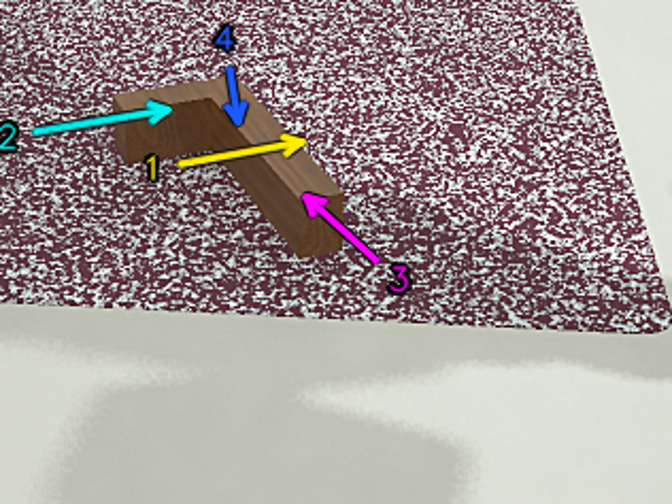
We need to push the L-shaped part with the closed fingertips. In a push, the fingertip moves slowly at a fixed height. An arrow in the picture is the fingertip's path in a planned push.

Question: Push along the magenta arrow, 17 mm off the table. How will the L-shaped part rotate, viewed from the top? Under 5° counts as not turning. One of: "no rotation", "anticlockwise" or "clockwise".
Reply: no rotation
